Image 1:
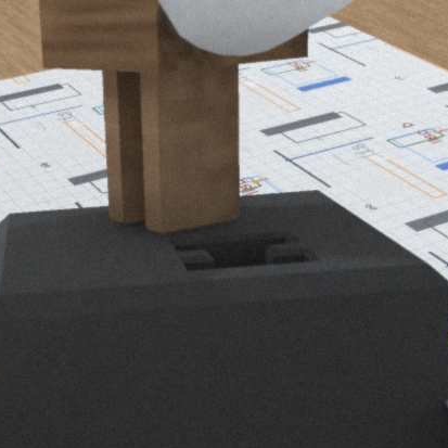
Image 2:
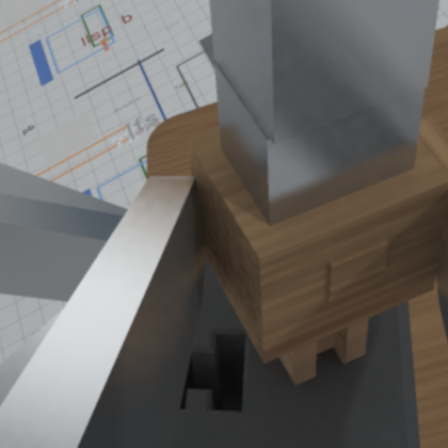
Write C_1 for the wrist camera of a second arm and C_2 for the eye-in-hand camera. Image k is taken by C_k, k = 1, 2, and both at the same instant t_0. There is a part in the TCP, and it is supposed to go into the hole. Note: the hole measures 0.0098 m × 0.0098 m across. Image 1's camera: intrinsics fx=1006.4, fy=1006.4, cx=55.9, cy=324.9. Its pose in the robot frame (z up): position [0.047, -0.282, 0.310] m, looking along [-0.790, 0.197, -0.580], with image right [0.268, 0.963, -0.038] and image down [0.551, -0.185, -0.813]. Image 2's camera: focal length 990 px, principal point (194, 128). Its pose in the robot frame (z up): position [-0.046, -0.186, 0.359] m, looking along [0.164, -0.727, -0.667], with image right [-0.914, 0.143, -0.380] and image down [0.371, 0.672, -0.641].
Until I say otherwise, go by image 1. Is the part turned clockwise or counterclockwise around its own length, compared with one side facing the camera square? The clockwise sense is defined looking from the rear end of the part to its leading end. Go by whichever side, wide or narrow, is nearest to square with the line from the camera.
counterclockwise

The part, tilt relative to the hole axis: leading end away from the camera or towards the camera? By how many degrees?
1° towards

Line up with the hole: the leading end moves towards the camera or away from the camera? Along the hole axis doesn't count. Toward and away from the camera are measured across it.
towards

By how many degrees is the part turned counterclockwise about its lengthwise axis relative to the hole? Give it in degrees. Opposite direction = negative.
28

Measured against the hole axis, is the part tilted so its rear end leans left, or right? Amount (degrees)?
1° right

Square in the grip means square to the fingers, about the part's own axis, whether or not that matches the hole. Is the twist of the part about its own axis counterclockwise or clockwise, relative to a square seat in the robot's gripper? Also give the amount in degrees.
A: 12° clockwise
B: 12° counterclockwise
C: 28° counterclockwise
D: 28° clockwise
C

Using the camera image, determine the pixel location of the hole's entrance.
(240, 249)

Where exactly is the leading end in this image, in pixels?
(173, 219)

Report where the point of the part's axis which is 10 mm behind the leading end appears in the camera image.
(170, 112)

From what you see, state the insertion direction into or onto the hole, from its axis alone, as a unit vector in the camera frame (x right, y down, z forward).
[0.07, 0.95, 0.31]

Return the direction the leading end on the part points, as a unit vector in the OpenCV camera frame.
[0.06, 0.95, 0.30]

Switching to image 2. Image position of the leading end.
(311, 340)

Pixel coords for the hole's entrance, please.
(200, 368)

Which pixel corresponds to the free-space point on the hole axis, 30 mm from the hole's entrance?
(176, 200)

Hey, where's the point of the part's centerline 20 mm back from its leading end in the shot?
(314, 235)

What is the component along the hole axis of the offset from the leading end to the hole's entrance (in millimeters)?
0.2

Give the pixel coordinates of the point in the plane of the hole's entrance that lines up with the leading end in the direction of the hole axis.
(311, 341)

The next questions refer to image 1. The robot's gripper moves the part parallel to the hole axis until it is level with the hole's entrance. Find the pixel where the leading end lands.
(173, 221)

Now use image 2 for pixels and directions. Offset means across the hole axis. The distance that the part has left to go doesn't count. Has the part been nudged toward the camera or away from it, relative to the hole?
Away from it
